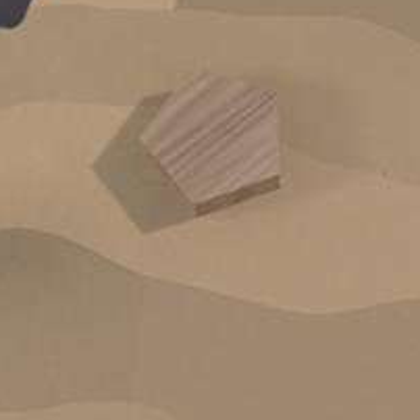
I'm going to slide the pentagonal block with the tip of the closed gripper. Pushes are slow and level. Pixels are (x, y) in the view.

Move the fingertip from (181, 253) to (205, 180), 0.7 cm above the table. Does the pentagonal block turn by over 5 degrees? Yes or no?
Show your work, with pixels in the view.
In the view, it goes mostly up.
The center of mass is at (217, 141).
The push's line passes through the center of mass.
Pushing up, through the center of mass, slides it with almost no turn.
Answer: No
